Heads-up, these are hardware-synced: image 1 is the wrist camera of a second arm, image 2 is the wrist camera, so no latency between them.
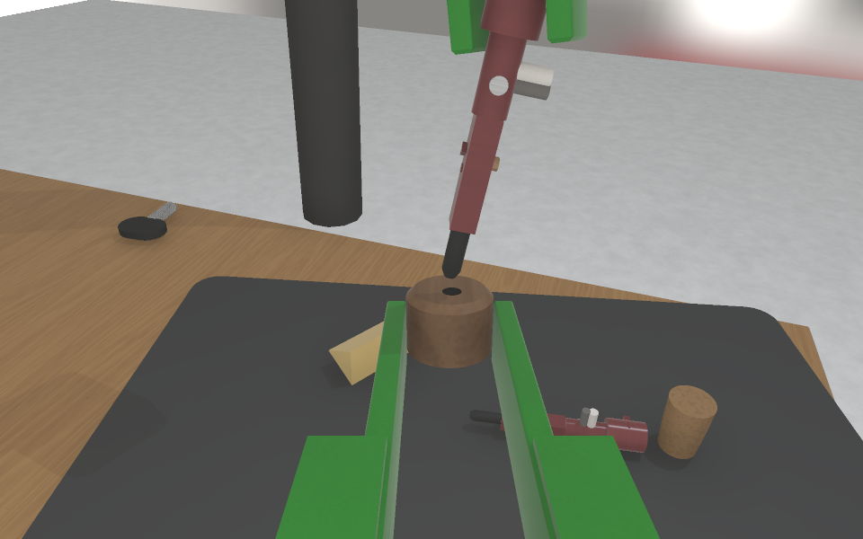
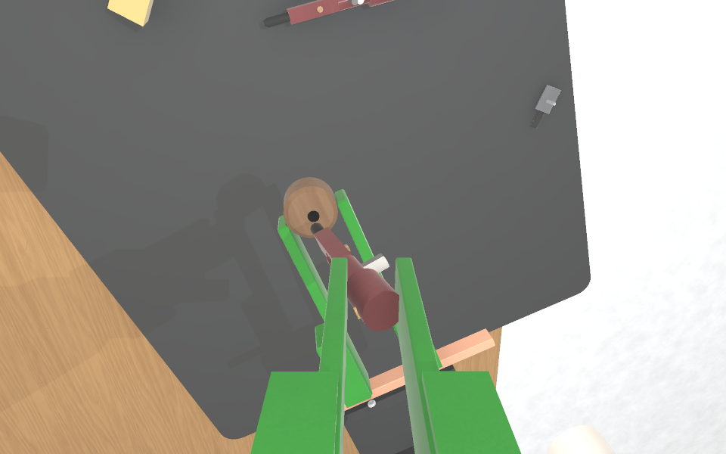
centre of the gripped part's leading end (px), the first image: (449, 275)
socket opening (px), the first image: (451, 291)
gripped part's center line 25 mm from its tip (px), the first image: (468, 200)
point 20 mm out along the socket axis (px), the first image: (452, 231)
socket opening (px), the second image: (313, 216)
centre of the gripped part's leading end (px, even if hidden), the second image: (315, 226)
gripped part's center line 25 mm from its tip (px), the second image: (329, 244)
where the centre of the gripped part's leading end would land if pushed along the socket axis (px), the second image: (314, 222)
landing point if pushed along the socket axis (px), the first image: (449, 295)
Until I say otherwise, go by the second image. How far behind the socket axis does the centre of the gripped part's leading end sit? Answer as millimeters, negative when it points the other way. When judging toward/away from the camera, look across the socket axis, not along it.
3.3
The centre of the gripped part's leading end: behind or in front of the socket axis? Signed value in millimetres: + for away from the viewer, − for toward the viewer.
3.3
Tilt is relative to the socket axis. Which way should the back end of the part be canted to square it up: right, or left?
It should be canted left.
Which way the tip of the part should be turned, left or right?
It should be turned to the right.
